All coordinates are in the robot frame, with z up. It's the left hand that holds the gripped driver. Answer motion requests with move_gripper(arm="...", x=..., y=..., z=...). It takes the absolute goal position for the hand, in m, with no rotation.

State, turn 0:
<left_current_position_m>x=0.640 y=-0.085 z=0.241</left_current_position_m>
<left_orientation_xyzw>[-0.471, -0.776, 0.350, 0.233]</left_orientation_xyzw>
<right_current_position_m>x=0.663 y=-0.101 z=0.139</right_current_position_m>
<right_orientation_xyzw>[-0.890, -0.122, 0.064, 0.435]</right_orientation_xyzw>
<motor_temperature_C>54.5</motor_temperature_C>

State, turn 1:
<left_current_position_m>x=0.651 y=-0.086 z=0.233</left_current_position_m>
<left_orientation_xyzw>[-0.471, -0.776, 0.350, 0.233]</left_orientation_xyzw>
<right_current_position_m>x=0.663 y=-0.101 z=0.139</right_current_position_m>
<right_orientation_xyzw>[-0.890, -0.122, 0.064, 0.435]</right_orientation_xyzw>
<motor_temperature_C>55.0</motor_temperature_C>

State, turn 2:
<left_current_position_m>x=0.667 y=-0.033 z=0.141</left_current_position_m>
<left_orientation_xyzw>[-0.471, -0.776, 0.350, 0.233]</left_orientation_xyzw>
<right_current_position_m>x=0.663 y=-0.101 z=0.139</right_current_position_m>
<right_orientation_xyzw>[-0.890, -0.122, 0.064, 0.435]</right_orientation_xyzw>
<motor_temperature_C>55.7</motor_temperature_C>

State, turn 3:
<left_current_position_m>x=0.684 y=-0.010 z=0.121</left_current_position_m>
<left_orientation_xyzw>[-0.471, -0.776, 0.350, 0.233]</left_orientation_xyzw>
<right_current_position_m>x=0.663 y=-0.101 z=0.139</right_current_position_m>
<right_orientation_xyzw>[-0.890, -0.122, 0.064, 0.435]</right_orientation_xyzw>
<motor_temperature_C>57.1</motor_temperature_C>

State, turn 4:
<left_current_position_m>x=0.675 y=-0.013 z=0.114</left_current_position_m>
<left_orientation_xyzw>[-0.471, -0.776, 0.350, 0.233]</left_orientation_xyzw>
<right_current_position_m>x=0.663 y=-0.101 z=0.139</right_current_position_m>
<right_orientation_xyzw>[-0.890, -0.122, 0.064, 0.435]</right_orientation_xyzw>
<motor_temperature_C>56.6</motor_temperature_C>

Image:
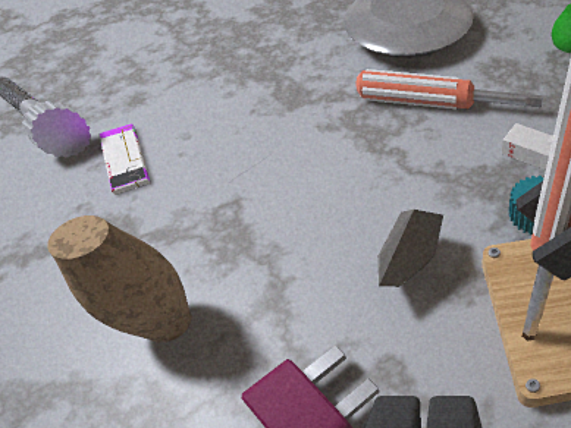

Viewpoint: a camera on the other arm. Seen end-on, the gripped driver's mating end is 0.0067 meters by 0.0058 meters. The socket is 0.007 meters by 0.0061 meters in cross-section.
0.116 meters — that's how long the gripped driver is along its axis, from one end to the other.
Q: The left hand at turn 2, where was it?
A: x=0.667 y=-0.033 z=0.141
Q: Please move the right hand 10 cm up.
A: move_gripper(arm="right", x=0.663, y=-0.101, z=0.239)
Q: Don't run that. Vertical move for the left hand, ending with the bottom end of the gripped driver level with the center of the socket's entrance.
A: move_gripper(arm="left", x=0.675, y=-0.013, z=0.111)
